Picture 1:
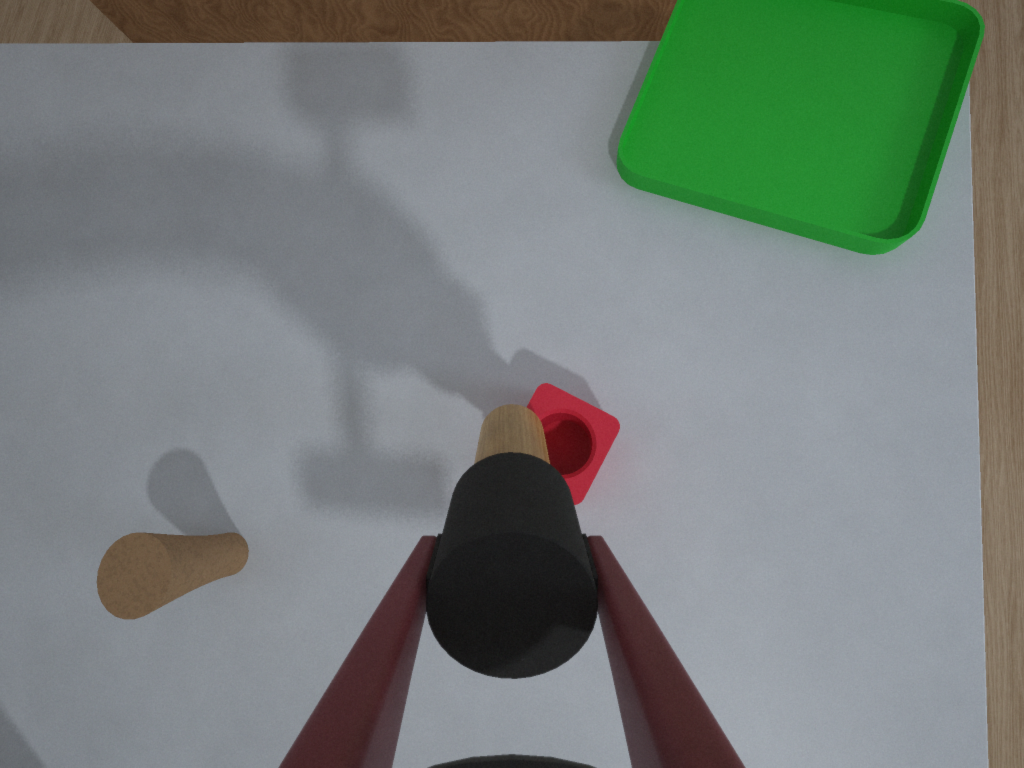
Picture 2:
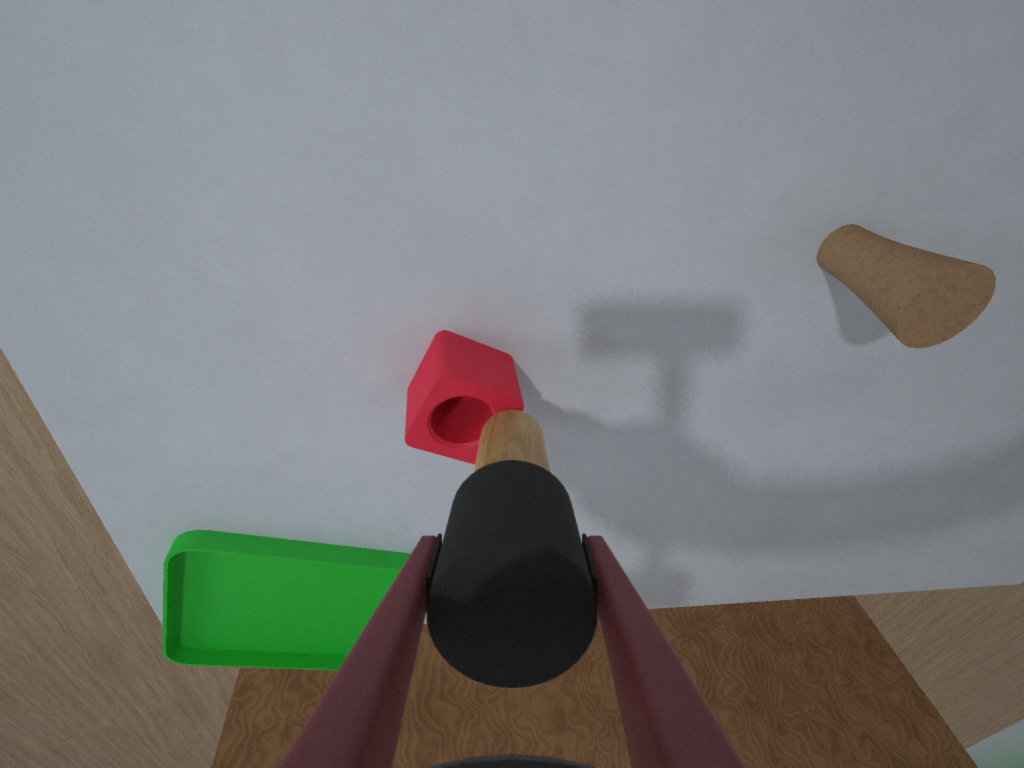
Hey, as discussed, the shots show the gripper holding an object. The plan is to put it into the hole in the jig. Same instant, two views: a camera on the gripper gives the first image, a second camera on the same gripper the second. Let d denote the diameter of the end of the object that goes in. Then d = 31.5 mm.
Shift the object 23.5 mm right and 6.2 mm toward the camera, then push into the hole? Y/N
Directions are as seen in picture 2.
No. That move goes the wrong way. Tilt the object's tail end 5° right and 25° away from the camera, pivoting on its tip. Shift the object 23.5 mm left and 6.2 mm toward the camera. Then push it straight in.
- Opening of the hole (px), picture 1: (560, 443)
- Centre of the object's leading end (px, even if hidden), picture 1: (511, 433)
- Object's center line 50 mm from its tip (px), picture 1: (511, 474)
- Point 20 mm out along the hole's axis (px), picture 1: (559, 440)
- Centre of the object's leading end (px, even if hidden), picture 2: (512, 438)
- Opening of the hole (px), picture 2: (462, 423)
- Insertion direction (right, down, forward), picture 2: [-0.13, -0.60, 0.79]
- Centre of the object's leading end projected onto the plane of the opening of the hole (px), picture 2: (509, 425)
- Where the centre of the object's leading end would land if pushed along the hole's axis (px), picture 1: (514, 434)
